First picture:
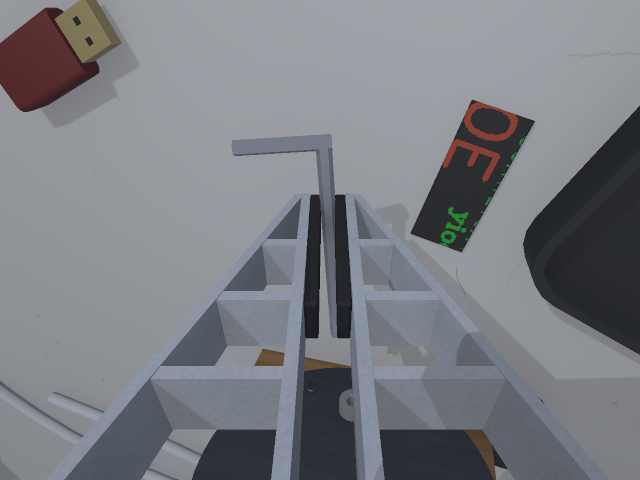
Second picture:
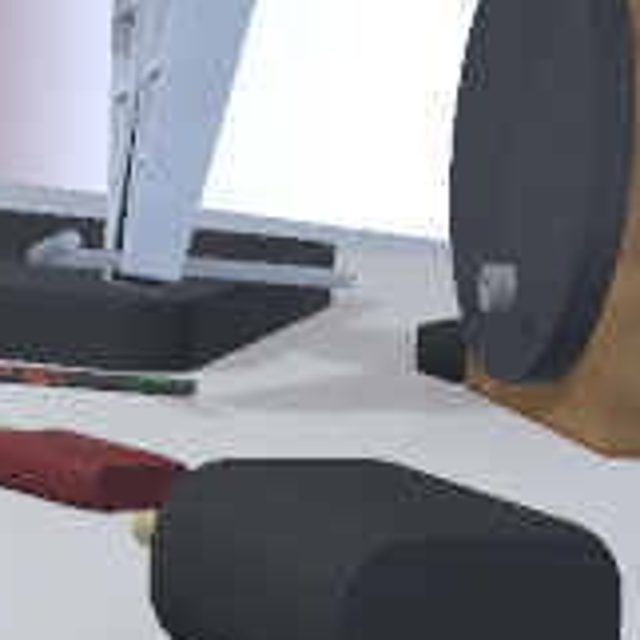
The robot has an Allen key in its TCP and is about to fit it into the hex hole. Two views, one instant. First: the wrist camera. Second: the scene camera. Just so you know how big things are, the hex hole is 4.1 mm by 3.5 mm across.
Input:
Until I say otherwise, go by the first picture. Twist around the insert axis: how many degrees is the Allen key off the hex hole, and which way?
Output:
13.3°, counterclockwise

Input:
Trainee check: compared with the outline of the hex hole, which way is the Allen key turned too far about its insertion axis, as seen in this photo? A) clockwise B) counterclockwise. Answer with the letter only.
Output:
B

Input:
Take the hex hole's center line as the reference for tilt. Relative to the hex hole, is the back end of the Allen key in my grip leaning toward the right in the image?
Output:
No

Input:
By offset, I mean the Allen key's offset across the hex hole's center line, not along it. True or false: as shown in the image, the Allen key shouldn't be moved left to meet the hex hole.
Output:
True

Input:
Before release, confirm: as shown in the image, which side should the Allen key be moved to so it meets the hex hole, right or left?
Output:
Right
